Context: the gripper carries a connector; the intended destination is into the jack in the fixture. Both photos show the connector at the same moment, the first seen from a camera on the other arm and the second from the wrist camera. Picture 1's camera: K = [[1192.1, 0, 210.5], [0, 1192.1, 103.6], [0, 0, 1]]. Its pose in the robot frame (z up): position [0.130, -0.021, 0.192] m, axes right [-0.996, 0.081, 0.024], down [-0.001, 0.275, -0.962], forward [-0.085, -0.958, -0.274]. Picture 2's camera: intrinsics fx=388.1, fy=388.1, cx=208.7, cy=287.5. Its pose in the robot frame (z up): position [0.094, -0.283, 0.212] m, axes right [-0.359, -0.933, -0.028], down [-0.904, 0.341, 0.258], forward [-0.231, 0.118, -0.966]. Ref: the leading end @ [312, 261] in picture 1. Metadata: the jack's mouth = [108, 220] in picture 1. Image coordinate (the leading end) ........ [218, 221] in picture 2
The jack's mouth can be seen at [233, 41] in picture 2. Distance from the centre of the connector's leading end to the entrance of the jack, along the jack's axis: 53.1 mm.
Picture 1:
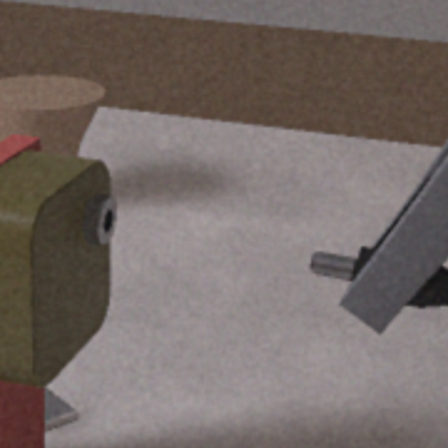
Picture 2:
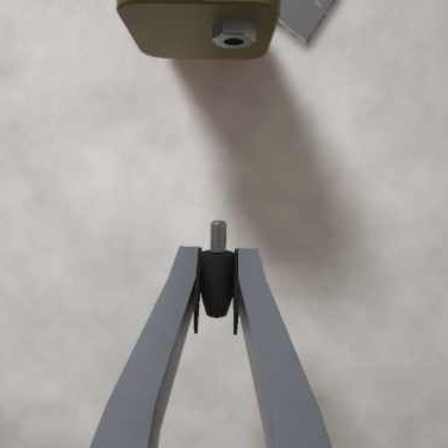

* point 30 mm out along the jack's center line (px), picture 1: [222, 237]
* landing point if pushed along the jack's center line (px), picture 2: [224, 43]
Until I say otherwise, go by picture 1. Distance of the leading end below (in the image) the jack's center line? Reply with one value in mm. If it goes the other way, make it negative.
+2.6
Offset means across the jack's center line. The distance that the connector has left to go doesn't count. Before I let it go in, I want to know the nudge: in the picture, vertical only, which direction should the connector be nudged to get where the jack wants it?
Up
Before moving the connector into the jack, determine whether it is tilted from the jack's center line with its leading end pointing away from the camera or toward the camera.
toward
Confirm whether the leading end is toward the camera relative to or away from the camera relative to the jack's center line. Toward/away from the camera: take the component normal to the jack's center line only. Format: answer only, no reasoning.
toward
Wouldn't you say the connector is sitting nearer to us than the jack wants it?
Yes
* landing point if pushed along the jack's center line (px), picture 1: [103, 230]
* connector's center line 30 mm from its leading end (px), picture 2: [216, 304]
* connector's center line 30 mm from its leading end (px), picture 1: [439, 286]
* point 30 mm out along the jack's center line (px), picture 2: [229, 148]
